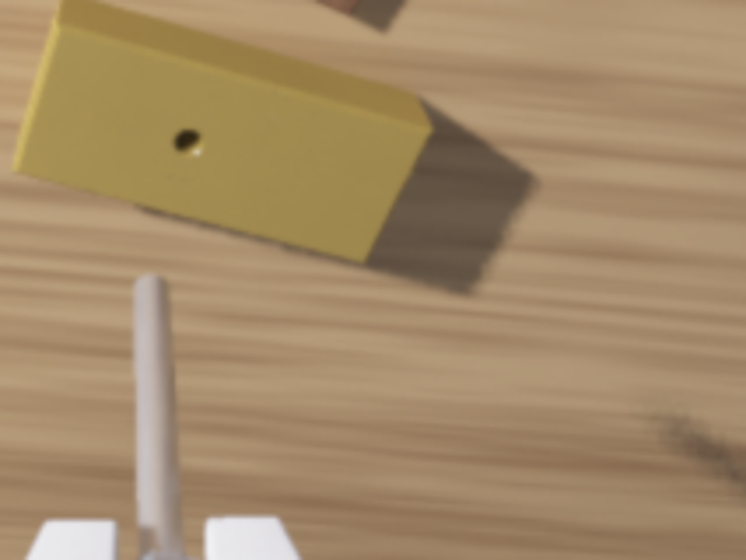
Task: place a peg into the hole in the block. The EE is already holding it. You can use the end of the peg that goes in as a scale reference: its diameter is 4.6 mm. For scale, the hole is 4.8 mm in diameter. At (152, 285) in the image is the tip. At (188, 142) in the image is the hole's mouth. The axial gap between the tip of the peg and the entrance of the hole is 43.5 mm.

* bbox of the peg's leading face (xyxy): [134, 272, 169, 298]
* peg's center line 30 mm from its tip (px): (159, 492)
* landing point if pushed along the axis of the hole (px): (151, 120)
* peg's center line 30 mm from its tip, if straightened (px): (153, 472)
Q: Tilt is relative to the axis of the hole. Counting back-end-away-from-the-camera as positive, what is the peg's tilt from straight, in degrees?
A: 6 degrees
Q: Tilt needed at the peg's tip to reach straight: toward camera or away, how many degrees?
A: Away, 6°
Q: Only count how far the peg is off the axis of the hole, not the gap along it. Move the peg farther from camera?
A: Yes
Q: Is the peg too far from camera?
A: No
